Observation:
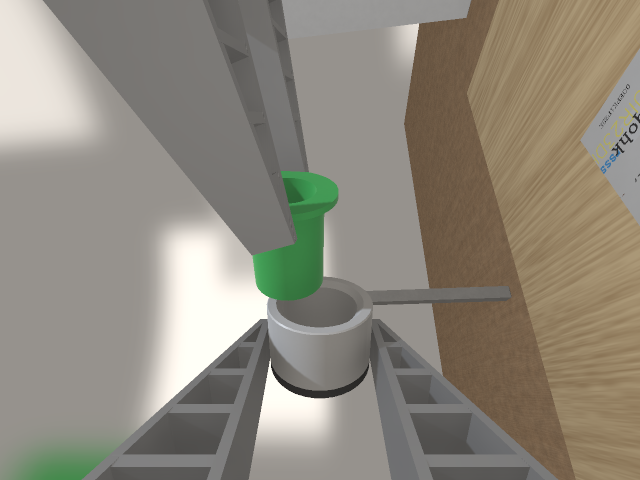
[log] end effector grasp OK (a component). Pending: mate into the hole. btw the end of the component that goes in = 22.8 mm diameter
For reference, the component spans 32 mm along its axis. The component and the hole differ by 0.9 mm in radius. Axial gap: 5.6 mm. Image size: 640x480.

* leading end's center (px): [289, 277]
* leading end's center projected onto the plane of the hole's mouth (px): [290, 291]
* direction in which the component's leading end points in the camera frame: [-0.01, 0.84, 0.54]
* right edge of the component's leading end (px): [323, 276]
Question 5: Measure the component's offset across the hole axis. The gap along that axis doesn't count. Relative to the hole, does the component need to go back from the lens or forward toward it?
Forward toward the lens, 6.2 mm.
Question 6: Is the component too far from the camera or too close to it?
Too far from the camera, by 6.2 mm.
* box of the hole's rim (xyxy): [282, 282, 357, 323]
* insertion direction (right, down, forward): [0.00, 0.93, 0.36]
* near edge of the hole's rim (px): [322, 323]
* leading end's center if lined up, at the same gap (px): [319, 285]
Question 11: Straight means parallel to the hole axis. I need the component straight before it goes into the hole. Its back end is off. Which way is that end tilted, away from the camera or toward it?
Toward the camera.
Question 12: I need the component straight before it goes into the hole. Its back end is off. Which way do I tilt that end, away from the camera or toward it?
Away from the camera.
